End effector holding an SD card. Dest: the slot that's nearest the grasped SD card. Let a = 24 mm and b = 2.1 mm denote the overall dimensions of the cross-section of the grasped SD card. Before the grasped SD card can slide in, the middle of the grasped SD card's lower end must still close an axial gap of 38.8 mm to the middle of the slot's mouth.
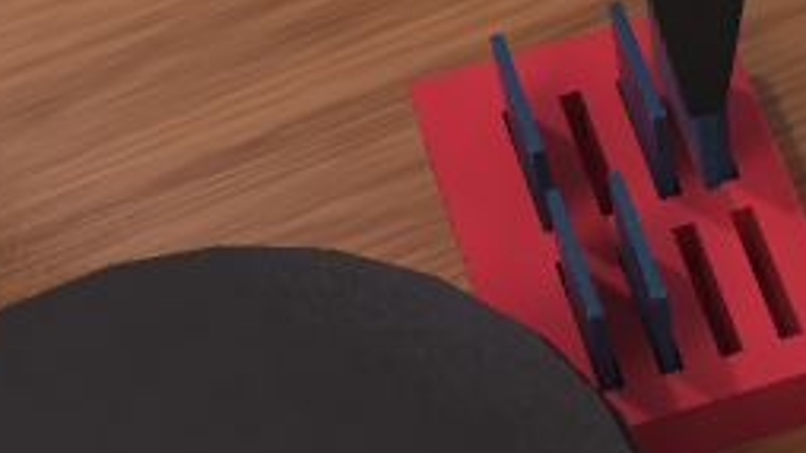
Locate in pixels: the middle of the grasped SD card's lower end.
[686, 125]
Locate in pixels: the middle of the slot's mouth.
[707, 289]
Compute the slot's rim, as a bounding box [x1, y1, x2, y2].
[671, 222, 744, 358]
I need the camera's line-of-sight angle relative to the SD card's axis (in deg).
38.7
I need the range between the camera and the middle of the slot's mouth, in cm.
34.3 cm
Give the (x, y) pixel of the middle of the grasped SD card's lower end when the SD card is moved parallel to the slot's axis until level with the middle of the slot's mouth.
[705, 282]
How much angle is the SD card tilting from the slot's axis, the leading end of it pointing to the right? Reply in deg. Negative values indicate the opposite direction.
0.0
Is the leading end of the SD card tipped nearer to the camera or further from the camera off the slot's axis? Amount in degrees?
0.0 degrees
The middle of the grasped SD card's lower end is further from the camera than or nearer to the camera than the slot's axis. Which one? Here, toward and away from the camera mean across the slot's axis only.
Further
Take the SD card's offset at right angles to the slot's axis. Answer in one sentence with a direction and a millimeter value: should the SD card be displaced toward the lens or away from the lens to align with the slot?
It should be displaced 1 mm toward the lens.
